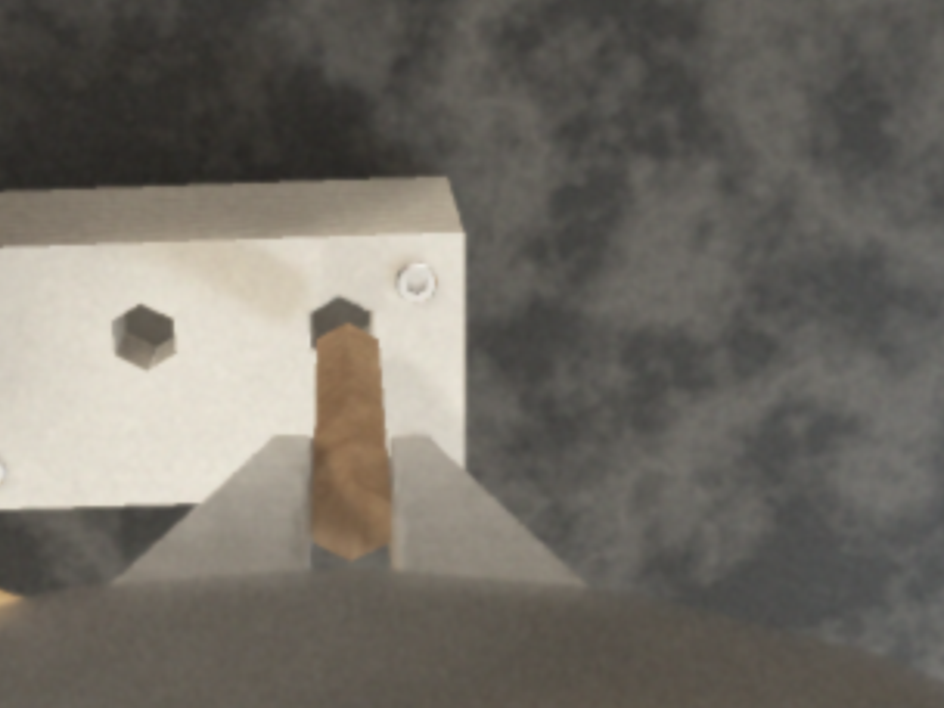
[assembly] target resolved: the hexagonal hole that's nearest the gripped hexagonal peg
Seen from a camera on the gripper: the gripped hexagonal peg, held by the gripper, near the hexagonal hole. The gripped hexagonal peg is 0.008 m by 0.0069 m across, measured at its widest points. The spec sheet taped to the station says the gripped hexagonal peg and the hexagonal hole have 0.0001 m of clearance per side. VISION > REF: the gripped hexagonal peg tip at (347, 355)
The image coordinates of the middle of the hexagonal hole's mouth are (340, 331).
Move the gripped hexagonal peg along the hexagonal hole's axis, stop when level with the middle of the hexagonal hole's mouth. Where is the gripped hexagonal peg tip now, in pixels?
(348, 333)
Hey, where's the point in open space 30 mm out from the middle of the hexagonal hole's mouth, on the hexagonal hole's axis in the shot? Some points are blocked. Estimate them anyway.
(337, 426)
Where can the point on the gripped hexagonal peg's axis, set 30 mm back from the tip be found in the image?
(351, 487)
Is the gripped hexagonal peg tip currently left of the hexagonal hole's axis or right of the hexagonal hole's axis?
right
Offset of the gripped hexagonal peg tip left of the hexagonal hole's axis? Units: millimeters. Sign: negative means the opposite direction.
-1
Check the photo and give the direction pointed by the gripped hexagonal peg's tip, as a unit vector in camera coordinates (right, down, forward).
[-0.01, -0.45, 0.89]
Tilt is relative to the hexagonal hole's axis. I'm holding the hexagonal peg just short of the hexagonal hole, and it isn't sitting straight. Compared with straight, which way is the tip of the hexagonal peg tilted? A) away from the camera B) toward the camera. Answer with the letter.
B
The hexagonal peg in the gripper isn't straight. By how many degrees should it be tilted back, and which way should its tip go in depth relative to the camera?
5°, tip away from the camera
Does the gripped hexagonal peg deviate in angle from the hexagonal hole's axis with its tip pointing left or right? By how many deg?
left, 1°
